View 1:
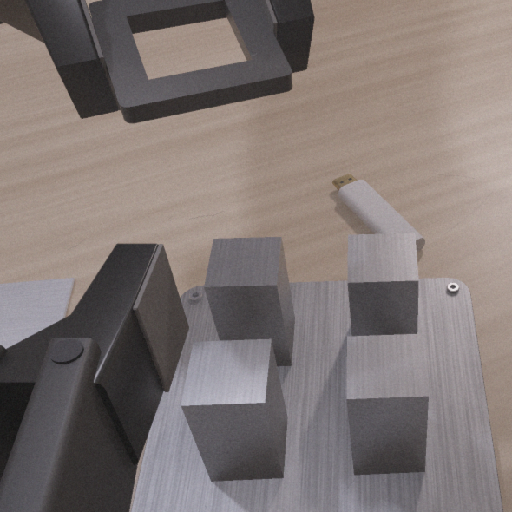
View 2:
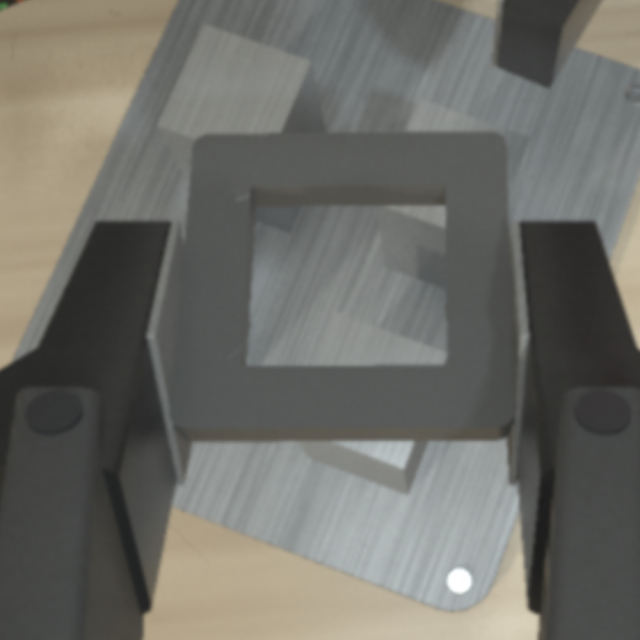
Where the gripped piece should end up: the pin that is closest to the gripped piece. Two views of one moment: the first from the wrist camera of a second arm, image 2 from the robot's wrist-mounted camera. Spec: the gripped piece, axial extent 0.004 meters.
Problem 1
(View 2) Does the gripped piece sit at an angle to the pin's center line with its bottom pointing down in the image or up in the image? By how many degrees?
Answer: 10° down

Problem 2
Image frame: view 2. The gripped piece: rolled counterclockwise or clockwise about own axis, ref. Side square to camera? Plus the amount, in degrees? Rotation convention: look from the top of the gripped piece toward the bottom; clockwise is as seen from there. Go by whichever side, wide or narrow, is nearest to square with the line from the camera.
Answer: 10° clockwise

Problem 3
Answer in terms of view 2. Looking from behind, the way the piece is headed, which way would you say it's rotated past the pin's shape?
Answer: Counterclockwise.

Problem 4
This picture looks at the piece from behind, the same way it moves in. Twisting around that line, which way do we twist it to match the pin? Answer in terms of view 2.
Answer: Clockwise.

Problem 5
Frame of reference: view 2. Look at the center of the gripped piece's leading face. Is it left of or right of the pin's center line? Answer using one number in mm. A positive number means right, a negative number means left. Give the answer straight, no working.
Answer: 1

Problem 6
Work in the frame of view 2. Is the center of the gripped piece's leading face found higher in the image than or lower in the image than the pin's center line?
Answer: lower

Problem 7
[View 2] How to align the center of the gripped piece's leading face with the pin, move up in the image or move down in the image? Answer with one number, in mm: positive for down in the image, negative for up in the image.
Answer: -1
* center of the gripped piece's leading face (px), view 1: (192, 55)
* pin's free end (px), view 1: (244, 261)
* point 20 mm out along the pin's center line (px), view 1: (230, 200)
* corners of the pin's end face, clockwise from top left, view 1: (213, 238), (281, 236), (276, 284), (203, 287)
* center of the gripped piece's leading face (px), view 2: (348, 291)
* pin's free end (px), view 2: (367, 388)
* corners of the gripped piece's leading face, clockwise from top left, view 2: (200, 155), (504, 152), (512, 441), (176, 443)
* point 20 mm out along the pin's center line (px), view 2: (359, 358)
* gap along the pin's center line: 57 mm
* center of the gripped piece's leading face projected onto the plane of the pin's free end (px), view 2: (374, 397)
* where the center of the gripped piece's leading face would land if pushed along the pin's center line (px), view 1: (239, 259)

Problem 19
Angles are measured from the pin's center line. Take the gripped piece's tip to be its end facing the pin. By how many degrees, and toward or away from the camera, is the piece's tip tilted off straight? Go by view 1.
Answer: 10 degrees, away from the camera.
